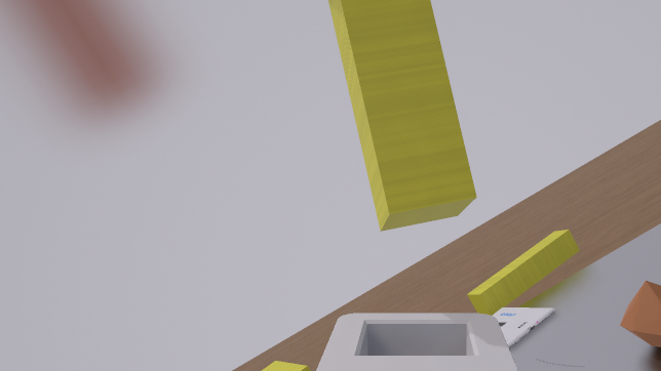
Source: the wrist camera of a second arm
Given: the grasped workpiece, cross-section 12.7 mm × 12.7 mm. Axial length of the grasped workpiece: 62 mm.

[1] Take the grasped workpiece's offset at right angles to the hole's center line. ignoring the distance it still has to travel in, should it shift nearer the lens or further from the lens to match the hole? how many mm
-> nearer the lens, 13.2 mm
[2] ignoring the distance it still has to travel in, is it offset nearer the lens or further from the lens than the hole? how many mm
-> further from the lens, 13.2 mm
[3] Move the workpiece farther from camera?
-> No
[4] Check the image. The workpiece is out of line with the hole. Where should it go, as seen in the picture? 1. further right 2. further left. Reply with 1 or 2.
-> 2
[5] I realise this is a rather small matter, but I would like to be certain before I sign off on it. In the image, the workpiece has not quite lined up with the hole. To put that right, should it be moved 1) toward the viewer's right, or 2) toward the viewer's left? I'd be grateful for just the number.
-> 2
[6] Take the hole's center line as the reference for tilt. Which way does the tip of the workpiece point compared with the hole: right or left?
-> Right
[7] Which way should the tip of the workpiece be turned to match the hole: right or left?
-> Left
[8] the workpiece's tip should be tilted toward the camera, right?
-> no
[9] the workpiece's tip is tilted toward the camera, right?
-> yes
